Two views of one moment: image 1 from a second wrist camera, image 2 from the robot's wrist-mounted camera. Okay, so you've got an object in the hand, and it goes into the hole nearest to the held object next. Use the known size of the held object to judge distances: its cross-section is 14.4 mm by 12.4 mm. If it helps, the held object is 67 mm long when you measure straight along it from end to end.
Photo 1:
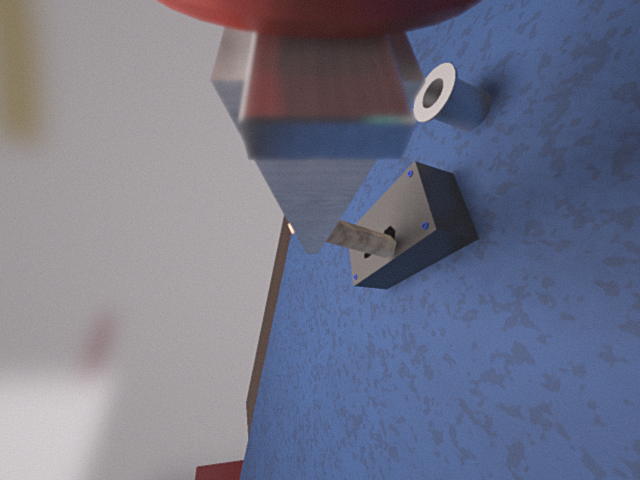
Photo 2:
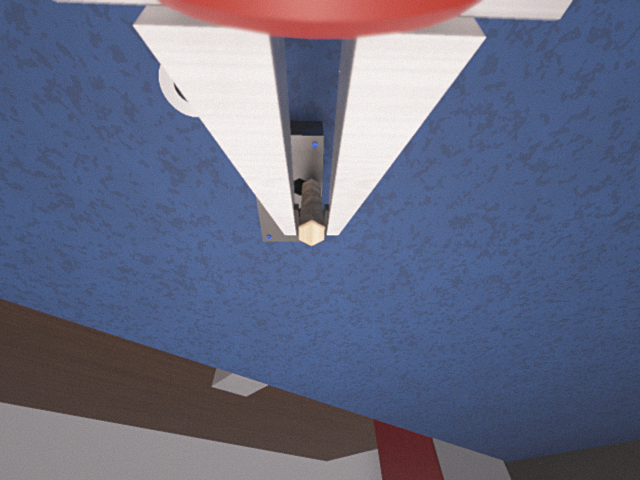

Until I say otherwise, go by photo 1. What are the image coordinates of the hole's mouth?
(388, 236)
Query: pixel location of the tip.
(388, 247)
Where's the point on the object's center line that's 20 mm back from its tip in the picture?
(364, 240)
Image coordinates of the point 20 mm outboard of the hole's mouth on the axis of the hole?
(362, 231)
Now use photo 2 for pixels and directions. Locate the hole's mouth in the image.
(299, 187)
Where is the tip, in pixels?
(311, 188)
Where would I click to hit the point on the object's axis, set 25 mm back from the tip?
(311, 201)
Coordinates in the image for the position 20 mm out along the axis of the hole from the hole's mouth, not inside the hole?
(298, 202)
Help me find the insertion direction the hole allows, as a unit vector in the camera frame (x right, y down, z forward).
[-0.02, -0.65, 0.76]
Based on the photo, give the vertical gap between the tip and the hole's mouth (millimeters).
2.3 mm
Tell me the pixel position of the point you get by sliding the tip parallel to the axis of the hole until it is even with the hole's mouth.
(311, 186)
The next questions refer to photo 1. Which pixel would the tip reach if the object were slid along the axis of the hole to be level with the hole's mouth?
(391, 247)
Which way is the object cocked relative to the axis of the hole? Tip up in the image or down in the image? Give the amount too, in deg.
down, 5°
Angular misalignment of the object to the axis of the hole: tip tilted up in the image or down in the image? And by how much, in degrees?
down, 5°
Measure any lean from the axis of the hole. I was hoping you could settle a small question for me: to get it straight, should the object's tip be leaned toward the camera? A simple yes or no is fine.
Yes
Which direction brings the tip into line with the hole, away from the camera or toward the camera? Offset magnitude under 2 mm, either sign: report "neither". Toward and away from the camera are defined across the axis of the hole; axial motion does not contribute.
away
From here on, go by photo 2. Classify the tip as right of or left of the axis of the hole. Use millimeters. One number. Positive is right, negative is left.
+8.6
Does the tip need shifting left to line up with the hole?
yes
